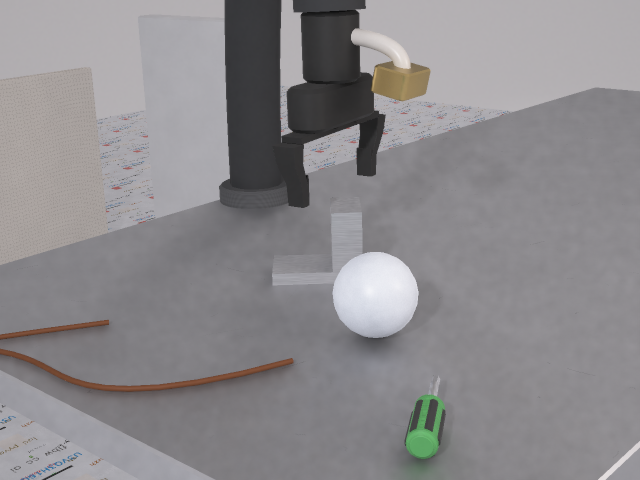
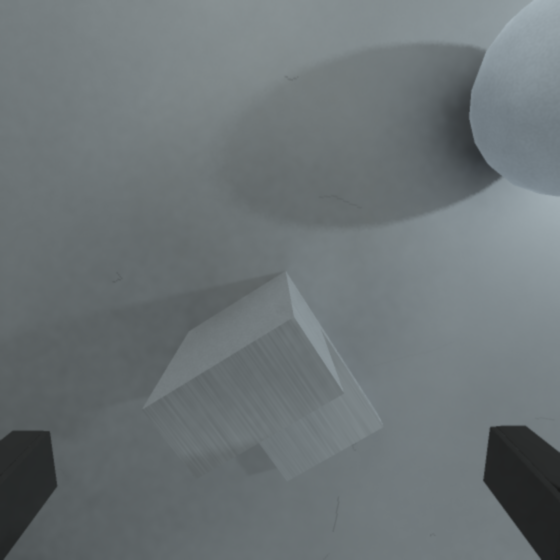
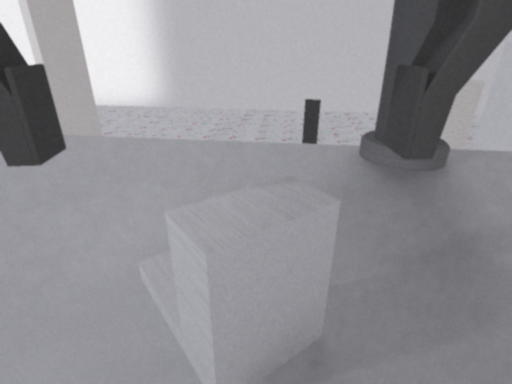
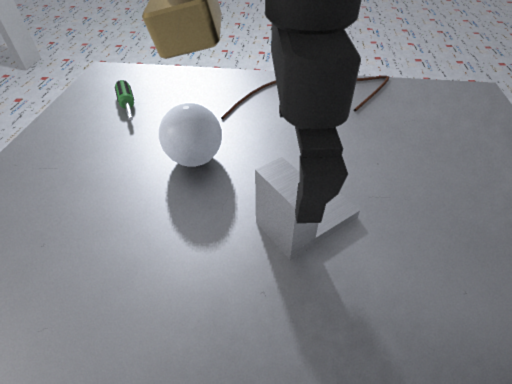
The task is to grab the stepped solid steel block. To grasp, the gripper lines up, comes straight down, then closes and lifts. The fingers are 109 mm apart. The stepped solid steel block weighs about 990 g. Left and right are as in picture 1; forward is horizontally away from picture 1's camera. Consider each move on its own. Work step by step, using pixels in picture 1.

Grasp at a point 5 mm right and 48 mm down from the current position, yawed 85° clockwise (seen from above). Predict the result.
Open fingertips: (289, 233) and (395, 246)
Their height above the table: 35 mm
Way in: clear.
The fingers overlap it by 32 mm from their tips.
Width at the pads: 36 mm
Once gripped, the pads press on it about 15° from head-on.
Weight: about 990 g
Center of mass: (335, 246), 13 mm horizontally from the middle of where it's gripped
That's more twist than the pads can resist.
Answer: It swings in the fingers, since they grip too far from its center of mass.

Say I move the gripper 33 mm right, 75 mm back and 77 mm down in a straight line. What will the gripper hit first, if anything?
Path of the gripper's tip: (334, 189) to (376, 296)
Height above the table: 83 mm to 6 mm
After 94 mm, a finger hits the ball at (342, 283).
Answer: The ball

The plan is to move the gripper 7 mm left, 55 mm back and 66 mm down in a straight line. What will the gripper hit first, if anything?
Path of the gripper's tip: (334, 189) to (329, 279)
Height above the table: 83 mm to 17 mm
After 30 mm, a finger hits the stepped solid steel block at (359, 203).
Answer: The stepped solid steel block

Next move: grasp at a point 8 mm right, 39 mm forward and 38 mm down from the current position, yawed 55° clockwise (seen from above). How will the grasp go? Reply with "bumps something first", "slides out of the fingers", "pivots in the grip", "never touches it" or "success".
Open fingertips: (287, 219) and (400, 214)
Their height above the table: 45 mm
Way in: clear.
Between the pads: nothing. They close 1 mm to the side of it.
Answer: never touches it

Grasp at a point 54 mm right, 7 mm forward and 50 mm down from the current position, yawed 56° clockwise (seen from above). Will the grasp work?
Open fingertips: (335, 239) and (452, 234)
Their height above the table: 33 mm
Way in: a finger hits the stepped solid steel block at (334, 207).
Answer: No.
